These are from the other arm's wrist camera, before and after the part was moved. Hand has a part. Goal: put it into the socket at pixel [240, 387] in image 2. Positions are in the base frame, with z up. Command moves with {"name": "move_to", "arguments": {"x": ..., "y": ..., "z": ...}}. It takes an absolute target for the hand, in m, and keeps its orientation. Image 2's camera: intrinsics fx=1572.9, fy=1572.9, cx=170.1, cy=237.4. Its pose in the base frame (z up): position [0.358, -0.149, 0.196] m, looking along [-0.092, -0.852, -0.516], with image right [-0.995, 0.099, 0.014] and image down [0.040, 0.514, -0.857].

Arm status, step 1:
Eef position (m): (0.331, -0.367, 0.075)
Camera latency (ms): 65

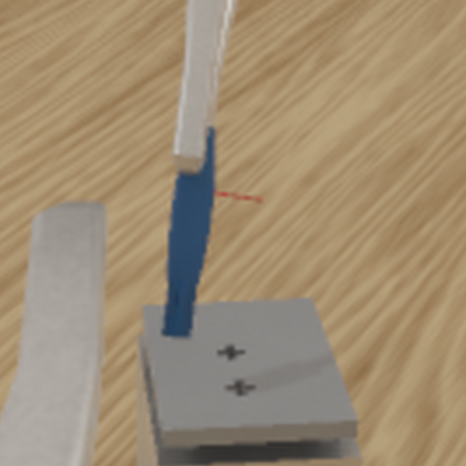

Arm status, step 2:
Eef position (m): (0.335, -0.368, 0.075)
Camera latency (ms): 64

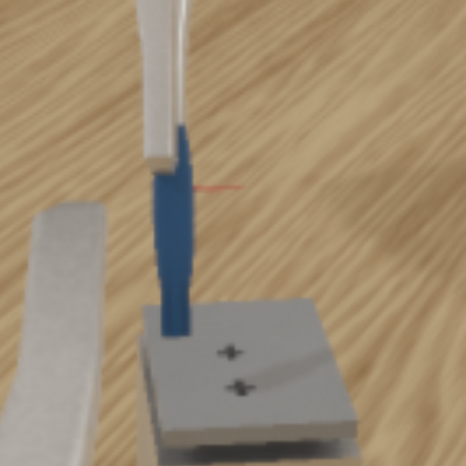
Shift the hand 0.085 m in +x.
{"name": "move_to", "arguments": {"x": 0.420, "y": -0.368, "z": 0.075}}
